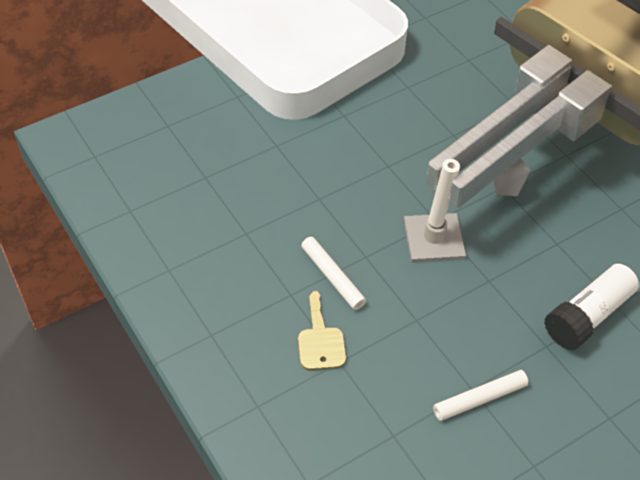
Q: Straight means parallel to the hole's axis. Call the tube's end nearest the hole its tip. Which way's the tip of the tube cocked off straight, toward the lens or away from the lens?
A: Away
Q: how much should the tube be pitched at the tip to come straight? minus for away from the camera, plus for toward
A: +2.3°
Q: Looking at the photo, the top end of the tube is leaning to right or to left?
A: right
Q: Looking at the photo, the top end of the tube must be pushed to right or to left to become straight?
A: left
